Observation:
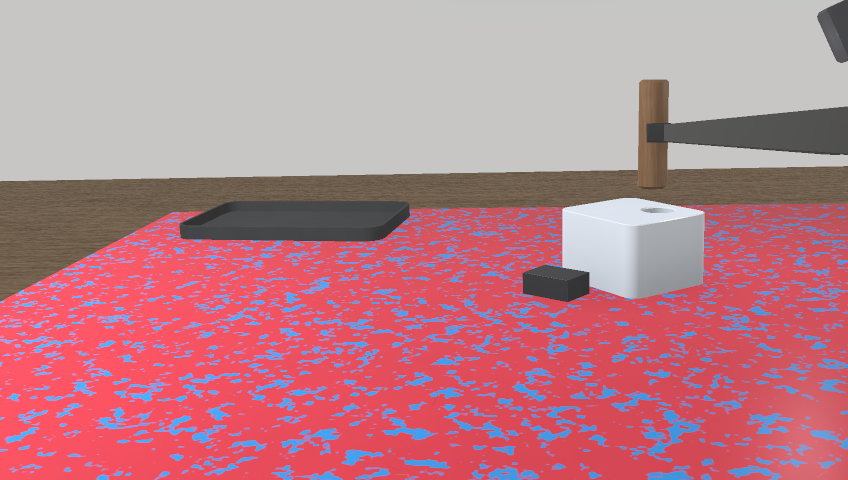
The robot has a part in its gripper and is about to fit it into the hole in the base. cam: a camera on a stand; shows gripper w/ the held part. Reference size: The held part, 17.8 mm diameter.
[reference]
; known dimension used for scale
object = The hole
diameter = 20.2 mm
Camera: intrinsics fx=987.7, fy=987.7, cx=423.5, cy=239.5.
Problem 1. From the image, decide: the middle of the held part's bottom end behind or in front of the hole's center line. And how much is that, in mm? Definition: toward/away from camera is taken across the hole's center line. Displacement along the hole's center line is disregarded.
Unclear from this view: somewhere between 13.0 mm in front and 1.0 mm behind. I'd look again from closer, or from another side.
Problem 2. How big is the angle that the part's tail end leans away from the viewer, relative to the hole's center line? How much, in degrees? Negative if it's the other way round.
3.4
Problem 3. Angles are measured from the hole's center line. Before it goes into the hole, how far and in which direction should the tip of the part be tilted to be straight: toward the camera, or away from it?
3.4° away from the camera
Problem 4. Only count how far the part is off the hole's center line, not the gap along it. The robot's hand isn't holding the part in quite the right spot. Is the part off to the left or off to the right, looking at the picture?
It's off to the left.
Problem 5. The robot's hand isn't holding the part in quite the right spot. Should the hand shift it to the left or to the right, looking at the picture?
It should shift it to the right.
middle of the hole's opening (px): [658, 209]
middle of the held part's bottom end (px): [652, 188]
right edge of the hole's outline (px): [674, 209]
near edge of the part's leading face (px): [652, 189]
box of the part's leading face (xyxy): [640, 186, 664, 189]
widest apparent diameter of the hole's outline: 33 px
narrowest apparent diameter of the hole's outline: 6 px
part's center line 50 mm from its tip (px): [653, 106]
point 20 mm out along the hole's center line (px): [658, 178]
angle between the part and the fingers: 90.1 degrees
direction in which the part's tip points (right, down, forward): [0.02, 0.99, 0.16]
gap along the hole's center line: 14.7 mm
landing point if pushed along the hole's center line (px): [651, 211]
